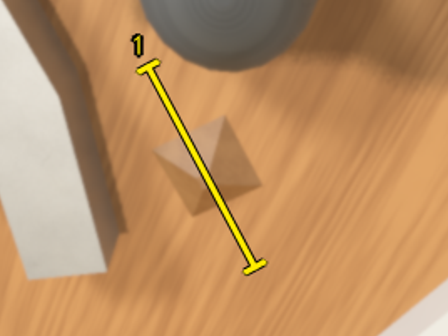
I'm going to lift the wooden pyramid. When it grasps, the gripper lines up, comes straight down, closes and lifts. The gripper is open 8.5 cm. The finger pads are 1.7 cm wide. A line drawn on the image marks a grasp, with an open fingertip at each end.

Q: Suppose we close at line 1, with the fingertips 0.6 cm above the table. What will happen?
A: It slips out of the fingers as they lift.
